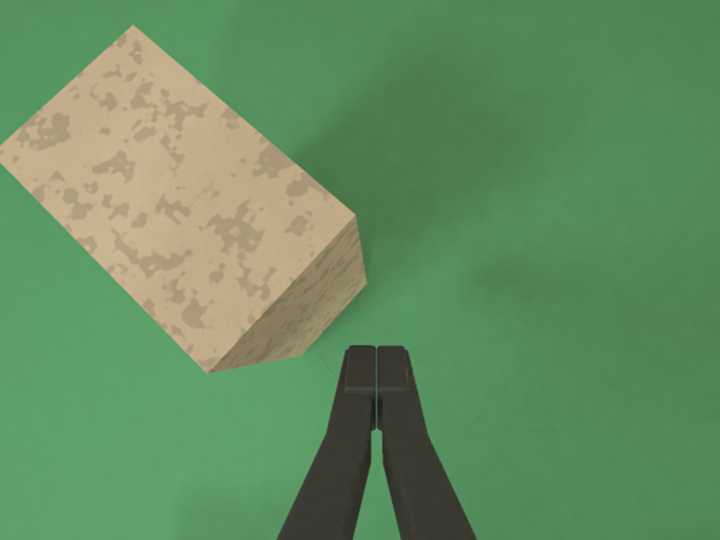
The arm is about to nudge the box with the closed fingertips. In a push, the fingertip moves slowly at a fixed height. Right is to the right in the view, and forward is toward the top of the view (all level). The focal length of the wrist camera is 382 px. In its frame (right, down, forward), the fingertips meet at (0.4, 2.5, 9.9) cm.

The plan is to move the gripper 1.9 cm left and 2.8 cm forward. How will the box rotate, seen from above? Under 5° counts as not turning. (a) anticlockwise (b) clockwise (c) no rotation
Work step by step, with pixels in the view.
The push goes from (376, 365) to (307, 259).
In the view, it goes mostly up.
The center of mass is at (243, 240). Projected to the push's height, it's at (235, 234).
The push's line passes right of the center of mass.
Pushing up, right of the center of mass, turns it counterclockwise.
Answer: a

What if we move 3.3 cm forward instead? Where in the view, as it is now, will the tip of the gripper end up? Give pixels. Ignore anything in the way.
(375, 242)

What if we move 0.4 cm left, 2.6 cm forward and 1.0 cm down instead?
(361, 273)

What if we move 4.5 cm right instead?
(554, 365)

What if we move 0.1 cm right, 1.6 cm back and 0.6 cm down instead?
(382, 427)

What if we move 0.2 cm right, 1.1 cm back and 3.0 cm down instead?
(382, 392)

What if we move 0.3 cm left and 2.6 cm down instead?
(367, 360)

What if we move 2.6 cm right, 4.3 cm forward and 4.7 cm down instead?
(441, 246)
